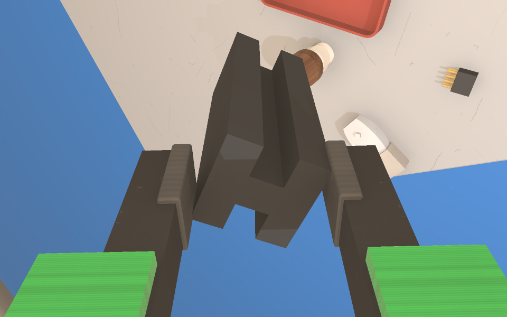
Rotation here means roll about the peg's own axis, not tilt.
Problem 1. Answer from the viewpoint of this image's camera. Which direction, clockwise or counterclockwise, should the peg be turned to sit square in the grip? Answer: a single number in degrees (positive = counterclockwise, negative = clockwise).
24

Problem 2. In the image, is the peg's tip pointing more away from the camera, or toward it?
away
